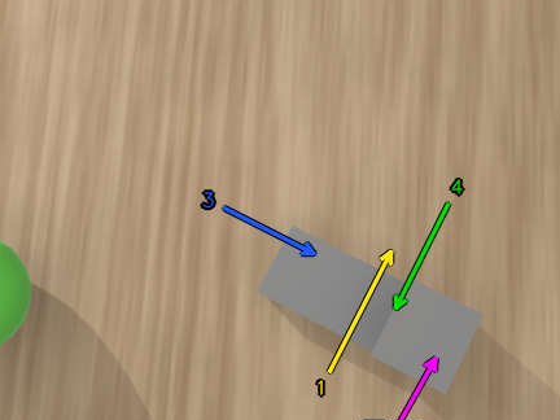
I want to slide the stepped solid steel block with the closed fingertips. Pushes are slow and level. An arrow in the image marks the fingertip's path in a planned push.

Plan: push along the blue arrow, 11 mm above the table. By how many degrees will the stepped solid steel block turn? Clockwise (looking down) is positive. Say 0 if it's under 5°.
0
